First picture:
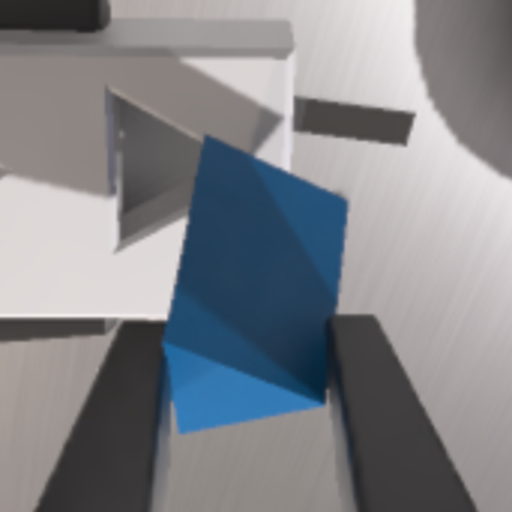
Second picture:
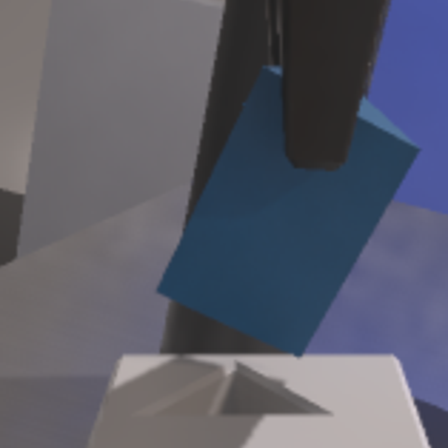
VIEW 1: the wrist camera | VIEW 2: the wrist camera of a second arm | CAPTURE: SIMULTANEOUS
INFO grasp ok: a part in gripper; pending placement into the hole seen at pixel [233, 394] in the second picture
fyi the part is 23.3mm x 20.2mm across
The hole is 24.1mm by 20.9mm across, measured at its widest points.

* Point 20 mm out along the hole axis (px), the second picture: (232, 253)
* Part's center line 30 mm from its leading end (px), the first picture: (227, 368)
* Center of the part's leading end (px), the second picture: (230, 306)
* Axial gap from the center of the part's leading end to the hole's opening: 8.8 mm
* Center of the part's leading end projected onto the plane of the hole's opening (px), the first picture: (254, 169)
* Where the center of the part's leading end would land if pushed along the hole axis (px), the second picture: (230, 363)
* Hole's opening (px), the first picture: (161, 173)
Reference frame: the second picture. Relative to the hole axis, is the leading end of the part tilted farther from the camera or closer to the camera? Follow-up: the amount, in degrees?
Farther, 9 degrees
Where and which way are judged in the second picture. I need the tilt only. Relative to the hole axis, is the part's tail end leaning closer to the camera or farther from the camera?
Closer
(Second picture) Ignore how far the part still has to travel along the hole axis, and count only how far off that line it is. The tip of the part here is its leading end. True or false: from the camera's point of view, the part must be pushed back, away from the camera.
False
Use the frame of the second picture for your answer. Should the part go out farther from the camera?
No
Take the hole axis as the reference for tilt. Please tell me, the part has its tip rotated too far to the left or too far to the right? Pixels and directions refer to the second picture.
Too far to the left.
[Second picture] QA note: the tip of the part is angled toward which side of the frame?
Left
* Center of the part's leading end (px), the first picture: (256, 193)
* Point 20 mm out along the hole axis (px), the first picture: (154, 229)
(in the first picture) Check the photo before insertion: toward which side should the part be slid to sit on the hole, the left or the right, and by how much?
The left, 14.0 mm
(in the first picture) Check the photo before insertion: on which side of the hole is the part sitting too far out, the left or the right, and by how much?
The right, 14.0 mm
